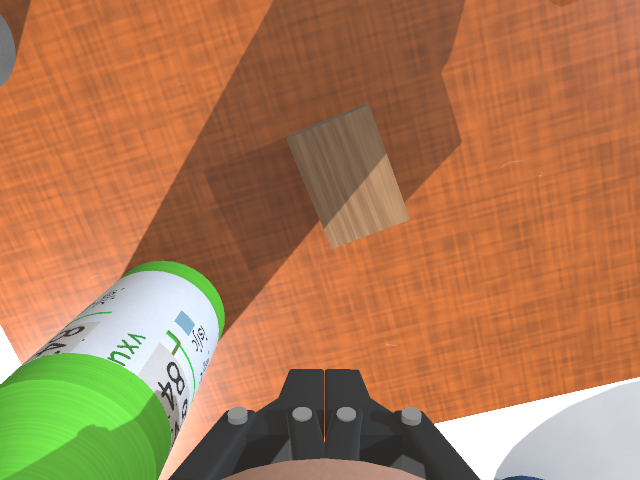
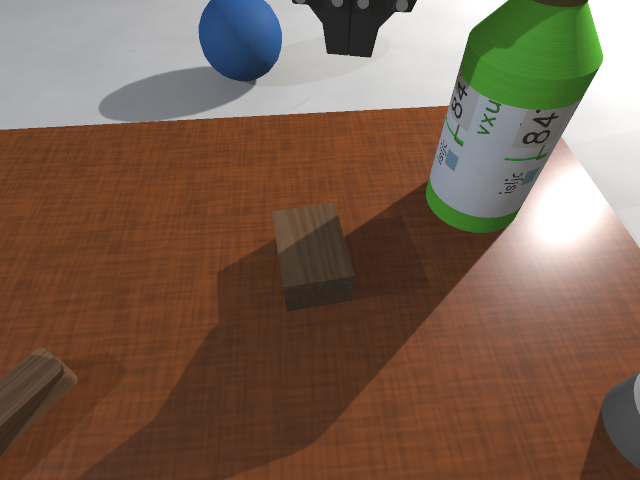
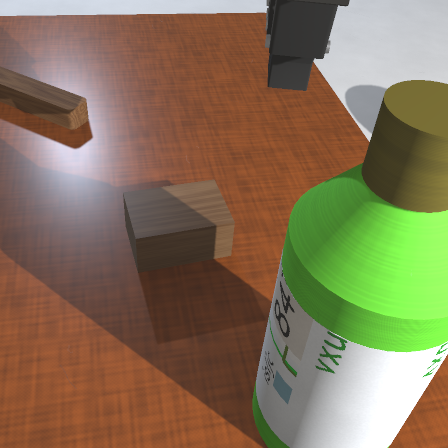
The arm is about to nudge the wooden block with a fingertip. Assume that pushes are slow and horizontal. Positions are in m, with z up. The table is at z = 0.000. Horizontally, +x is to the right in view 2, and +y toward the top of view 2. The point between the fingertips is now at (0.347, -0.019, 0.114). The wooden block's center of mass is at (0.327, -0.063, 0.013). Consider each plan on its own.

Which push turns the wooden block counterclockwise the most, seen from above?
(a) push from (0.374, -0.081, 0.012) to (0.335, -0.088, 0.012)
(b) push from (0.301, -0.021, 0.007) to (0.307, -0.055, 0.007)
(b)
